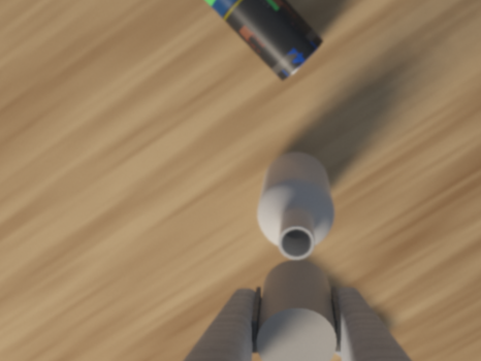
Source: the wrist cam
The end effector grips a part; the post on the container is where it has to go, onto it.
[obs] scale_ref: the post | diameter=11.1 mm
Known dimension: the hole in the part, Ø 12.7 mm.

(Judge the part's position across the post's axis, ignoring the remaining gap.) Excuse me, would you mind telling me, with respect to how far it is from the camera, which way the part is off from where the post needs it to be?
Too far from the camera
